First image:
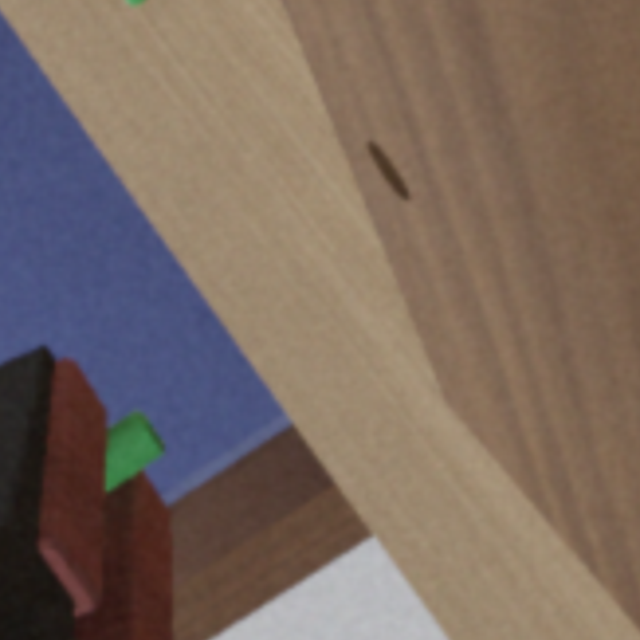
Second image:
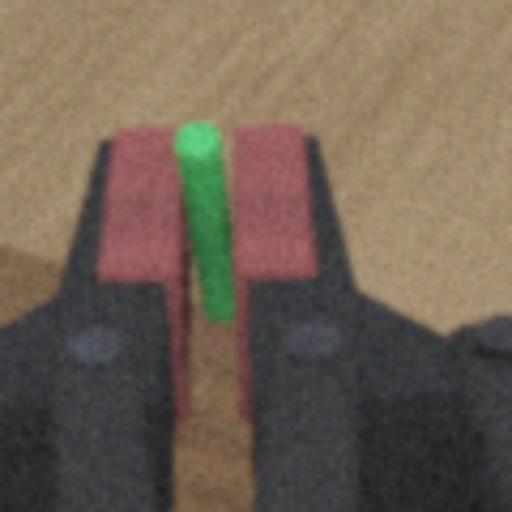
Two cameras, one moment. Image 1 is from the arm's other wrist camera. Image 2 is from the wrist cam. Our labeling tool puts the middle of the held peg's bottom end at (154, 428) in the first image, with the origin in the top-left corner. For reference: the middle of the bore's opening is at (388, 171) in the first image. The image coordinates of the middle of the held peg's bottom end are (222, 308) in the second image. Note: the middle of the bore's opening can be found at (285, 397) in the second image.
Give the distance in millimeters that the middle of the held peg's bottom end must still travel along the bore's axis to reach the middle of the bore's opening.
26.6 mm
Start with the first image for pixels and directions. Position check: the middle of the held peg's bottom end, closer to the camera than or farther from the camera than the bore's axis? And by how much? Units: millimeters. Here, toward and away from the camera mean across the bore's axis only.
0.7 mm closer
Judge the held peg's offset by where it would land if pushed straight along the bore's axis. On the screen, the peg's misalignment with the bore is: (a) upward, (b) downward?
(b) downward
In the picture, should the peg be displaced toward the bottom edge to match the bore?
No
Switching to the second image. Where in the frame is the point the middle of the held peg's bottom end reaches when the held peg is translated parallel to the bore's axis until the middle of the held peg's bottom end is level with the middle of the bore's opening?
(241, 427)
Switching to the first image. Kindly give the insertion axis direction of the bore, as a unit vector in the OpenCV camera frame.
[0.82, -0.56, -0.13]
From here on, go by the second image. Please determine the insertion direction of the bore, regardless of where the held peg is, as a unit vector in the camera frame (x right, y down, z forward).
[0.02, 0.76, 0.65]
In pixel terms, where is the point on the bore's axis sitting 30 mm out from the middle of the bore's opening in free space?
(270, 258)
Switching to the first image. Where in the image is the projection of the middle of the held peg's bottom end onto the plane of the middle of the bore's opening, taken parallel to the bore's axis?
(437, 239)
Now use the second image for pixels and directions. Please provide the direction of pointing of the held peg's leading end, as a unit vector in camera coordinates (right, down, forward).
[0.02, 0.76, 0.65]
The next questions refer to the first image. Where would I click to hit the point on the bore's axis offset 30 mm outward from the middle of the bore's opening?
(74, 384)
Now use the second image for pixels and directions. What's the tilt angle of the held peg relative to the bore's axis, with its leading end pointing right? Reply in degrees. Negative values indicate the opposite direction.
0
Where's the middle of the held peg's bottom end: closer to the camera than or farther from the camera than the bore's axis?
closer
